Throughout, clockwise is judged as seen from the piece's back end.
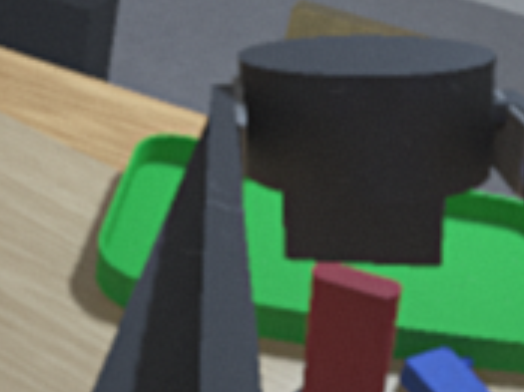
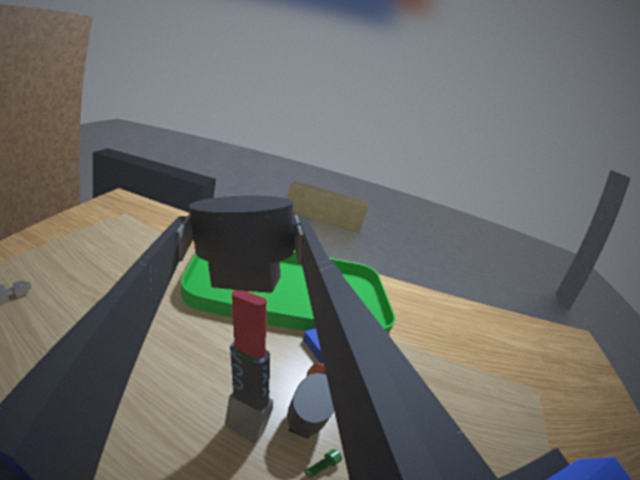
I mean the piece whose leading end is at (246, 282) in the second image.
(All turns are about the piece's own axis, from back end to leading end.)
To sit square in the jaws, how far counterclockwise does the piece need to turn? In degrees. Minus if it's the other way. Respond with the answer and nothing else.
17
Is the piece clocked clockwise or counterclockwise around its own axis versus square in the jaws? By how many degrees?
17° clockwise
